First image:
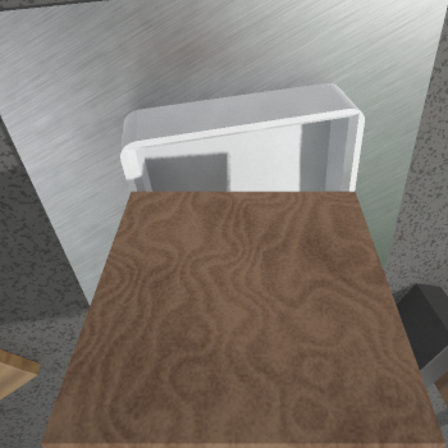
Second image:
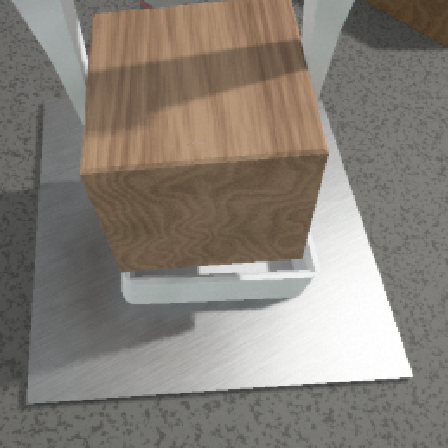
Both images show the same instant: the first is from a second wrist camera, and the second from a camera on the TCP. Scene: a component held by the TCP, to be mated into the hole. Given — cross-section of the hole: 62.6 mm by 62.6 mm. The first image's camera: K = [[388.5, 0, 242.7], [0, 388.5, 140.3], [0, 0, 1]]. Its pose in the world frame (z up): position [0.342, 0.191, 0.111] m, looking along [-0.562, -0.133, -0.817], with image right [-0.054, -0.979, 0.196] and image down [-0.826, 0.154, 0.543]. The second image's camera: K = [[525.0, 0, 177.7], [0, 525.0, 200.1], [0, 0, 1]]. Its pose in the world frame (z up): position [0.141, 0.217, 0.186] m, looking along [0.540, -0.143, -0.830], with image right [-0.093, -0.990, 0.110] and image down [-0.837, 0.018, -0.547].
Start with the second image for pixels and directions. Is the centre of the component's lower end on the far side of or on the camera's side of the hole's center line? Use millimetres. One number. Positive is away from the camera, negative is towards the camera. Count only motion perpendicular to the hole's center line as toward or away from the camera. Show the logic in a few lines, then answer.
The second image: leading end at (204, 191), hole at (212, 196)
The first image: leading end at (243, 261), hole at (252, 216)
Let g be the gap along the axis, d the offset away from the second image's camera, and s the offset to the right in the second image
s ≈ -3.4 mm
In the second image it looks 0.8 mm out along the axis: 0.58 g + 0.82 d + 0.01 s = 0.8
In the first image it looks 12.4 mm out along the axis: 0.72 g - 0.6 d + 0.35 s = 12.4
Solving: g = 12.4 mm, d = -7.8 mm
Answer: -7.8
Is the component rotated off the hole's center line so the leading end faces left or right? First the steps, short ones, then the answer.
Leading end at (204, 191)
50 mm back along its center line: (196, 91)
If it were straight, that would be at (232, 90)
The difference has a component of 33.6 px left
At about 3.61 px/mm, that's 33.6 / 3.61 = 9.3 mm
Its rear end leans asin(9.3 / 50) = 11° that way, so its leading end points right
Answer: Right
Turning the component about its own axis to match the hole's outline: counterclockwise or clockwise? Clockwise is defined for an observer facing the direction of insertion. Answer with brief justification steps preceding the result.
Across its leading end, its midline runs from (125, 198) to (285, 185)
Matched to the hole, that would run from (125, 201) to (284, 181)
So it's rolled about 3° clockwise
Answer: Counterclockwise
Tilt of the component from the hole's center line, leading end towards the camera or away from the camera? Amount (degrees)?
Away, 4°
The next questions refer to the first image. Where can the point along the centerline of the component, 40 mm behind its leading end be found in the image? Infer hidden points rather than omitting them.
(243, 408)
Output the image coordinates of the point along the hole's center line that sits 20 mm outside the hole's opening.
(267, 265)
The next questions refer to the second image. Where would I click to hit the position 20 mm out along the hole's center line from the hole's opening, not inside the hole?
(222, 165)
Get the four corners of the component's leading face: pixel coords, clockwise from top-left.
(126, 136), (274, 123), (298, 257), (124, 270)
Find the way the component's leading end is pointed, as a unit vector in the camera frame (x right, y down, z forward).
[0.09, 0.54, 0.84]
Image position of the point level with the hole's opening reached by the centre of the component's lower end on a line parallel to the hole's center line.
(199, 210)
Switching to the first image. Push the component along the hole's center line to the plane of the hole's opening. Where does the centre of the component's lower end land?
(235, 232)
